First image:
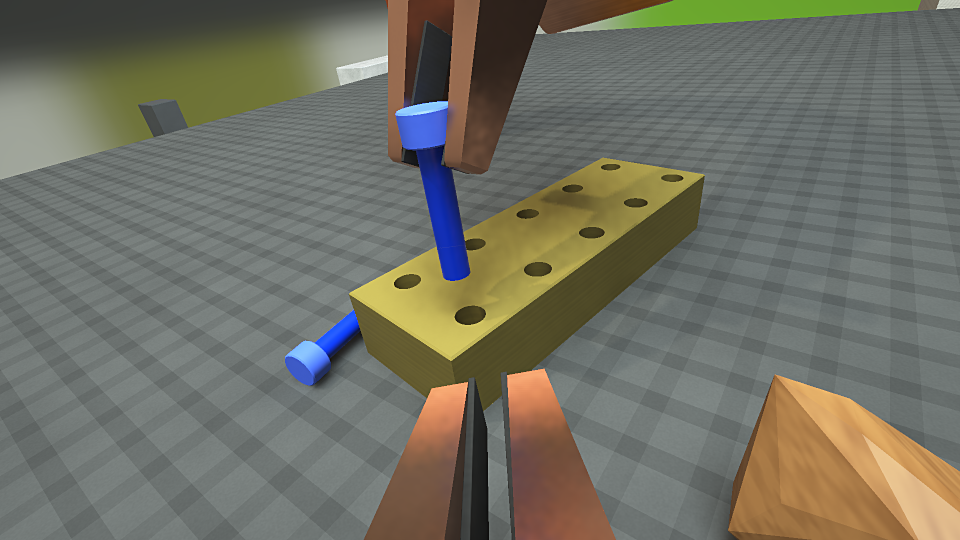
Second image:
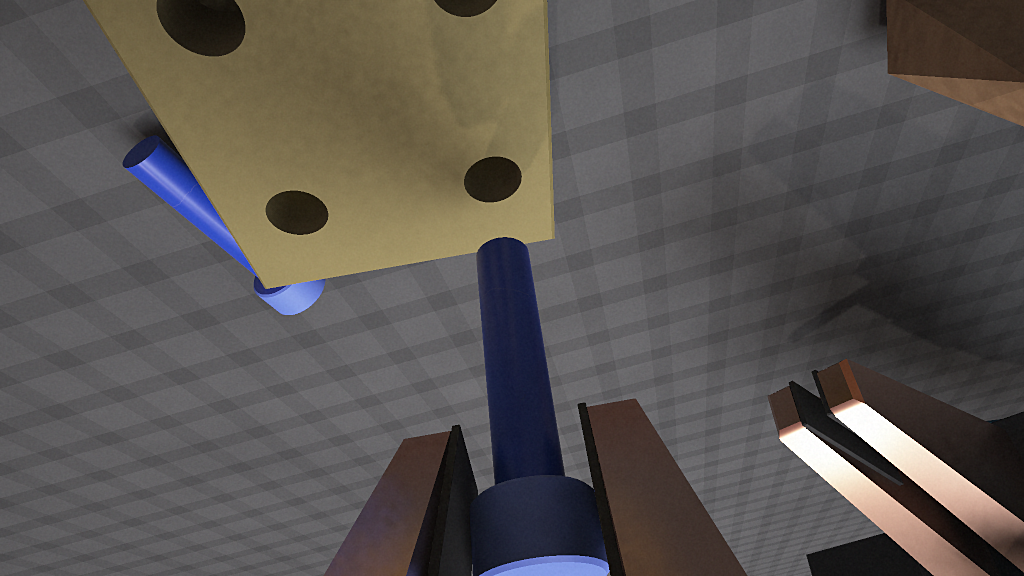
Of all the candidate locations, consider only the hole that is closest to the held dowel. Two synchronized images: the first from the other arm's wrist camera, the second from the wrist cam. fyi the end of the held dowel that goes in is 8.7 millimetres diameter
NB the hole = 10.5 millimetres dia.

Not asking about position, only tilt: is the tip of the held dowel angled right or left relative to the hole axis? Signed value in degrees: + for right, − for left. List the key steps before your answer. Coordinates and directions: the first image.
Tip at [456, 273]
30 mm back along its center line: [438, 180]
If it were straight, that would be at [441, 182]
The difference has a component of 2.7 px left
At about 3.6 px/mm, that's 2.7 / 3.6 = 0.8 mm
Its back end leans asin(0.8 / 30) = 2° that way, so its tip points right
Final answer: 2
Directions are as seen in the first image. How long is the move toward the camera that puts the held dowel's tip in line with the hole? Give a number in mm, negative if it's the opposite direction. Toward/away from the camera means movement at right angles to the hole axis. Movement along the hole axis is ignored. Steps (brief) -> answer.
The first image: tip at [456, 273], hole at [470, 315]
The second image: tip at [502, 256], hole at [493, 180]
Let g be the gap along the axis, d the offset away from the first image's camera, and s the offset to the right in the first image
s ≈ -2.1 mm
In the first image it looks 13.3 mm out along the axis: 0.8 g + 0.59 d + 0.01 s = 13.3
In the second image it looks 12.3 mm out along the axis: 0.65 g - 0.5 d - 0.57 s = 12.3
Solving: g = 16.9 mm, d = -0.3 mm
Final answer: -0.3
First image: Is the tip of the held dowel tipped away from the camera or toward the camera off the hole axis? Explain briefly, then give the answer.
If it were straight, the held dowel would be seen about 59° from end-on
It's seen about 62° from end-on
Its back end leans 62 - 59 = 3° away from the camera, so its tip points toward the camera
Final answer: Toward
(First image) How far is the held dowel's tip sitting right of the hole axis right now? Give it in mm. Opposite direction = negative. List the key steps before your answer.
Tip at [456, 273], hole at [470, 315]
Gap along the axis ≈ 16.8 mm
Pushed straight in, it lands at [463, 316]
Its miss has a component of 6.5 px left
Scale that way ≈ 3.02 px/mm
Offset = 6.5 / 3.02 = 2.2 mm
Final answer: -2.2
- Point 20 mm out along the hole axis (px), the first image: [462, 263]
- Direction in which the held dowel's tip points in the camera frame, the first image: [0.14, 0.87, 0.48]
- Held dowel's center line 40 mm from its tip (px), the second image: [531, 495]
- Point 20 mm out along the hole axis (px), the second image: [511, 261]
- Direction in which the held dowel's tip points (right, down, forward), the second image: [-0.10, -0.75, 0.65]
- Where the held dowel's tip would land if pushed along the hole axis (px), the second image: [488, 189]
